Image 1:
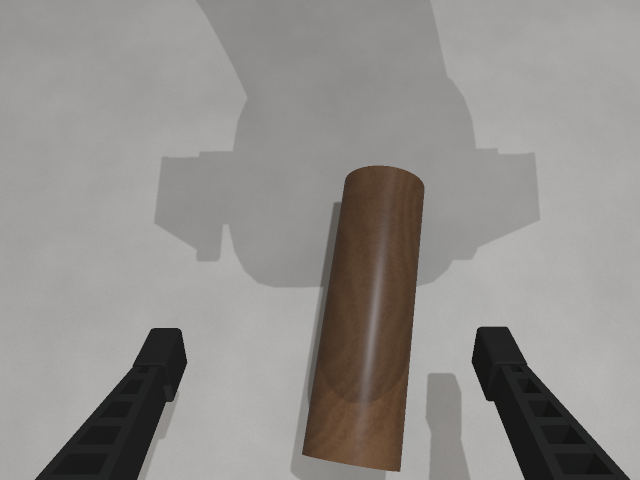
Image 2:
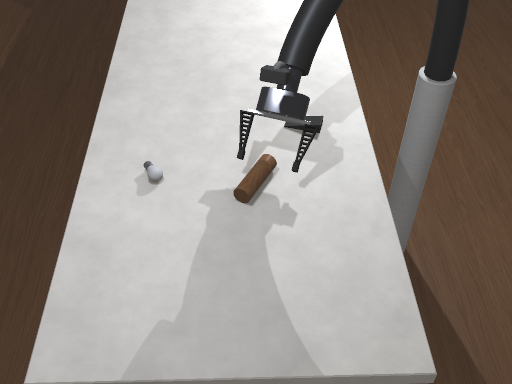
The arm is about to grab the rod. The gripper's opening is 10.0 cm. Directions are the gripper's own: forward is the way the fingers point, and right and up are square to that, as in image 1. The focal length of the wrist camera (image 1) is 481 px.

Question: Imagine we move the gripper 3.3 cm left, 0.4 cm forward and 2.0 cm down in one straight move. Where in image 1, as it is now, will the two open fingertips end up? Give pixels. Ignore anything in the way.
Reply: [107, 380] and [374, 379]

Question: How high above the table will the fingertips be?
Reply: 2.3 cm

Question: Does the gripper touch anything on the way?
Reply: Yes.
